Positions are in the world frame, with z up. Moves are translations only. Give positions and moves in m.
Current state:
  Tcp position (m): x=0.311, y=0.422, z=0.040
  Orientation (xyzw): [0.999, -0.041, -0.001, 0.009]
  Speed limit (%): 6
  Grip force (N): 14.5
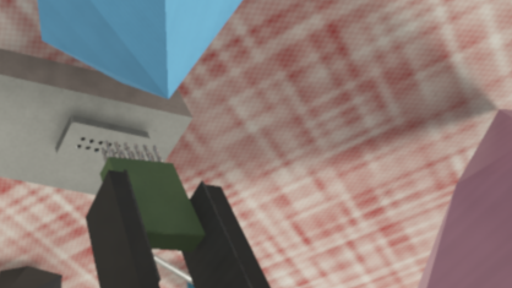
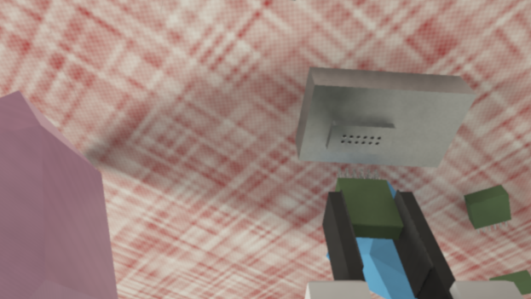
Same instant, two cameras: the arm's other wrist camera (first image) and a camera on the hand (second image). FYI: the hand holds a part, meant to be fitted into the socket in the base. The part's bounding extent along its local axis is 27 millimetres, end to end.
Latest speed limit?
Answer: 6%

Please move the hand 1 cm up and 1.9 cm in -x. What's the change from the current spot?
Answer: x=-0.019, y=0.000, z=0.010

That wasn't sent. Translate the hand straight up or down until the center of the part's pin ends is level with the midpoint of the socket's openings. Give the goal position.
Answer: x=0.311, y=0.422, z=0.032
